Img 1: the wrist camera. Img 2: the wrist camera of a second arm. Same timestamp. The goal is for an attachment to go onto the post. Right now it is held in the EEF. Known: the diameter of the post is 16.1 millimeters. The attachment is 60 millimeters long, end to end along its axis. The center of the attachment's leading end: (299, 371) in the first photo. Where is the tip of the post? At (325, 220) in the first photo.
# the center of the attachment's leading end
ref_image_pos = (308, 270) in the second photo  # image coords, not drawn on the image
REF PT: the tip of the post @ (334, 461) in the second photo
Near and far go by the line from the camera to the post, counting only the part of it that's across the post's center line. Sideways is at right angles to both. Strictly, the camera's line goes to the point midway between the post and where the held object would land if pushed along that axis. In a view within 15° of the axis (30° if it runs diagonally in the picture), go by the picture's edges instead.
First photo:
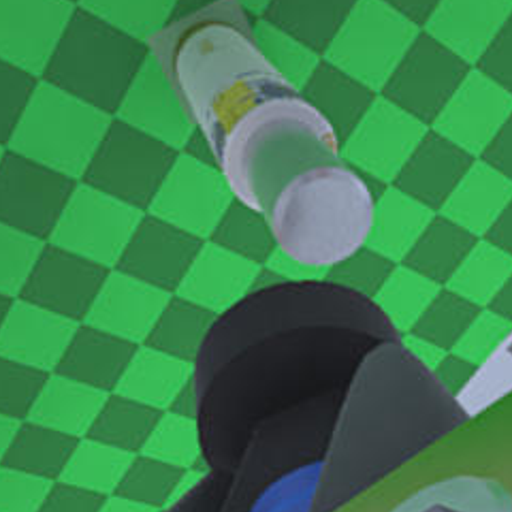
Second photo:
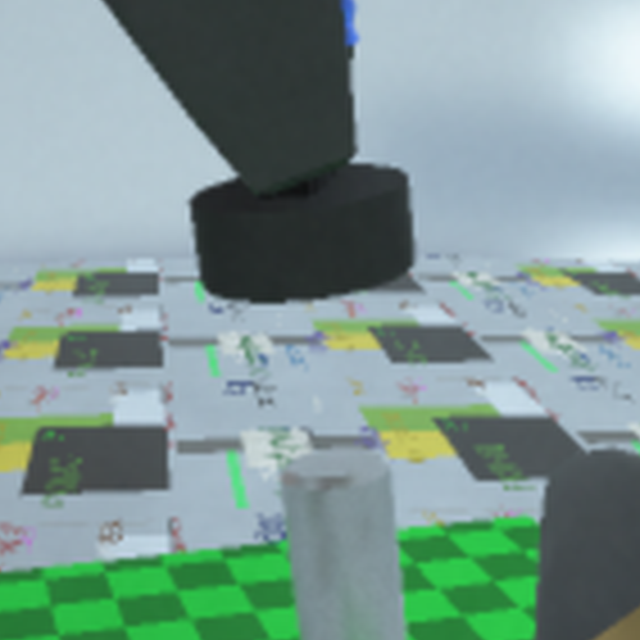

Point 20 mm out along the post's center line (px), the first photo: (362, 271)
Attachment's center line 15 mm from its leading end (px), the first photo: (317, 445)
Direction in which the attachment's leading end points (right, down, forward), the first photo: [-0.13, -0.56, 0.82]
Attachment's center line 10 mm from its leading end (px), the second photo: (299, 193)
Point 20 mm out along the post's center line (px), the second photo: (319, 324)
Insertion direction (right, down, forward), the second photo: [0.09, 0.92, 0.37]
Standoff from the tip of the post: 30 mm
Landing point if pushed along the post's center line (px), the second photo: (332, 494)
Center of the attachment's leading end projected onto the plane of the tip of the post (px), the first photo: (257, 277)

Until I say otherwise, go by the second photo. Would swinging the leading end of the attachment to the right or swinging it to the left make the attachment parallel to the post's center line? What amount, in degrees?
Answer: 0 degrees

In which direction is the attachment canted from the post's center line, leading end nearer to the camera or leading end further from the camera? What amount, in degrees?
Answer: Further, 6 degrees

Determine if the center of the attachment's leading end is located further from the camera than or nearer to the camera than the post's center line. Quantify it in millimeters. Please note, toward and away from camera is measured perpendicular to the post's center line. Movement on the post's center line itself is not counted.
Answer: Nearer, 14 mm

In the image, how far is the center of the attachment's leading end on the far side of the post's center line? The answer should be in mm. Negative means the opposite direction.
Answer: -14

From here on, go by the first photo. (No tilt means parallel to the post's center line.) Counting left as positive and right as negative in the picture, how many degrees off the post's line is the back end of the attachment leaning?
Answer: 6°

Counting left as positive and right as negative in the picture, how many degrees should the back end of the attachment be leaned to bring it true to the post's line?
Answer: -6°
